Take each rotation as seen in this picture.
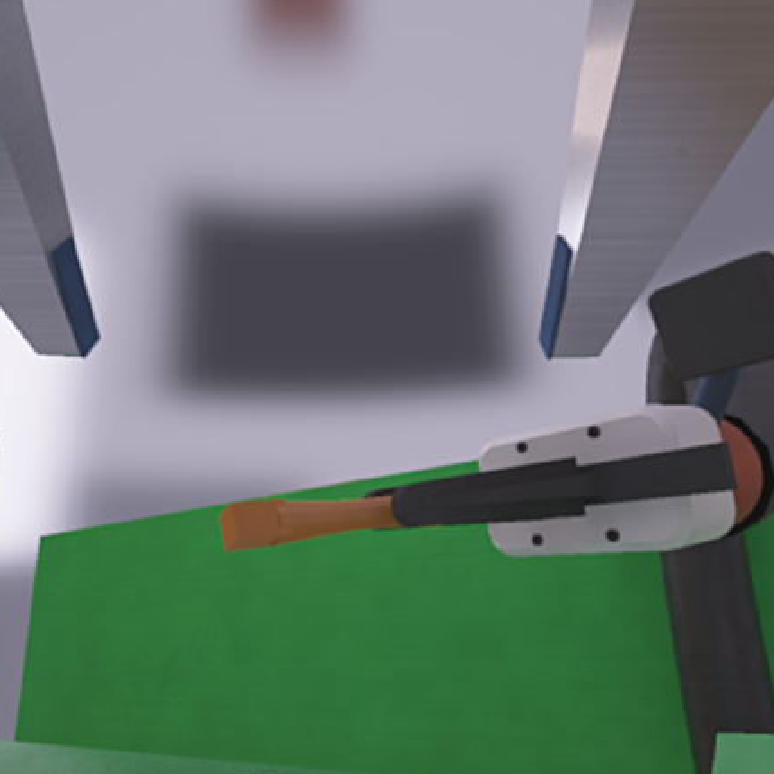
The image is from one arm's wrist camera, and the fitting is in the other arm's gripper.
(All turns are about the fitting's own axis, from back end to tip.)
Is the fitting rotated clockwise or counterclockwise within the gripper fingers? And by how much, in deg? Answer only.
16 degrees counterclockwise
